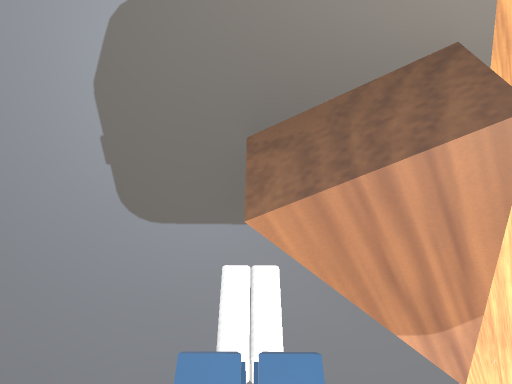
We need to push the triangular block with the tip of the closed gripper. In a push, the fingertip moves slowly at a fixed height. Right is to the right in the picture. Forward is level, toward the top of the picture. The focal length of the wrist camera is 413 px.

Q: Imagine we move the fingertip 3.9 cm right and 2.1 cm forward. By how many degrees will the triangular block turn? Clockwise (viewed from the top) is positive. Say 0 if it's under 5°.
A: 33

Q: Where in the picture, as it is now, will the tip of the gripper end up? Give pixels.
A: (401, 224)

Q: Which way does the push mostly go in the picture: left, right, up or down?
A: right

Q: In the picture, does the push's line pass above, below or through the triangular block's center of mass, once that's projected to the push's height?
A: Above it
